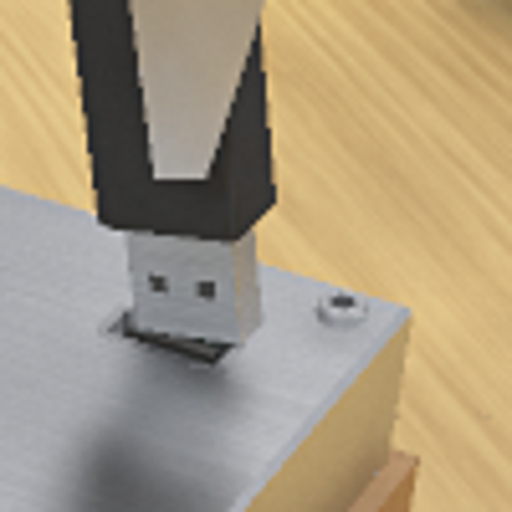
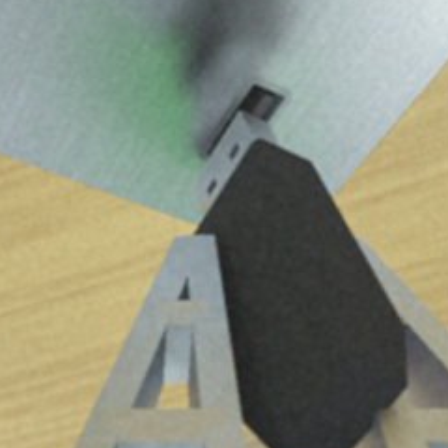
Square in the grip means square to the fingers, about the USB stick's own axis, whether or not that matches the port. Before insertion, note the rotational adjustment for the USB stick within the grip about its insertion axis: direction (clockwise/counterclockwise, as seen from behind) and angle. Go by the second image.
Counterclockwise, 27°
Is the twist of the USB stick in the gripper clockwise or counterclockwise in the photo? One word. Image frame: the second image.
clockwise
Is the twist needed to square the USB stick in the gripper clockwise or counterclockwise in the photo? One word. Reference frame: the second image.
counterclockwise
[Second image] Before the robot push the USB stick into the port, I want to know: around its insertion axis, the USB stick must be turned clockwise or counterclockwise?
Counterclockwise
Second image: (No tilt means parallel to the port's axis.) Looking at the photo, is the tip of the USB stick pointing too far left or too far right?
It's pointing too far left.
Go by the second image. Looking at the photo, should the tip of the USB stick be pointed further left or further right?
It should be pointed further right.
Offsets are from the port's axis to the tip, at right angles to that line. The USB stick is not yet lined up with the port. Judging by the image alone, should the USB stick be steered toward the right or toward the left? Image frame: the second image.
Toward the right
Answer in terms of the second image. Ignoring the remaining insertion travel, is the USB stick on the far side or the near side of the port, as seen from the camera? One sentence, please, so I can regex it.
It is on the far side.
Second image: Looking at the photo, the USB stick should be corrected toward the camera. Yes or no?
Yes
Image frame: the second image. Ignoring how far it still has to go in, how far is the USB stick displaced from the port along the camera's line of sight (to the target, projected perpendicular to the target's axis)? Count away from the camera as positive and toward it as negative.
+2.3 mm
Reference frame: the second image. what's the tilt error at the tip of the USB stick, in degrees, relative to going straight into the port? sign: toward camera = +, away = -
-9°
